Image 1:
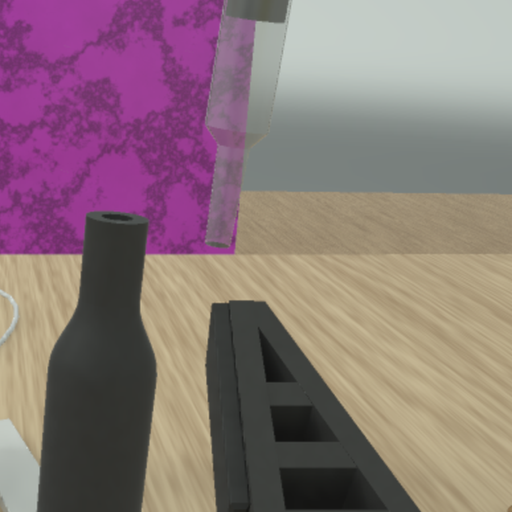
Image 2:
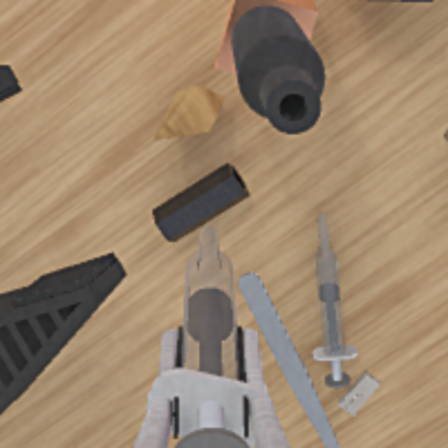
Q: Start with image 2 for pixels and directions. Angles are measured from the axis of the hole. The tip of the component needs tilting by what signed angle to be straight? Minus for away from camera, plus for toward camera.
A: -2°

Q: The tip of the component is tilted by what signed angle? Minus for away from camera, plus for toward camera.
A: +2°

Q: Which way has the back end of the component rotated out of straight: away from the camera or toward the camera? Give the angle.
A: Away from the camera, 2°

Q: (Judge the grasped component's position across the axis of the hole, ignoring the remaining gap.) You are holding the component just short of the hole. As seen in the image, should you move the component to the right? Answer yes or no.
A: Yes

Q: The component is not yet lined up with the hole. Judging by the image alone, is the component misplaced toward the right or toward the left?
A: Toward the left

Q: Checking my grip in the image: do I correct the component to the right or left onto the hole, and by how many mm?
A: Right, 25.8 mm

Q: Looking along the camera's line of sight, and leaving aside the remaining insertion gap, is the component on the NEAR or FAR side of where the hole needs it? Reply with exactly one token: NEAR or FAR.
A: FAR

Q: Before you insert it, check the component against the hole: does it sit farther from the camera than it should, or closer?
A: Farther
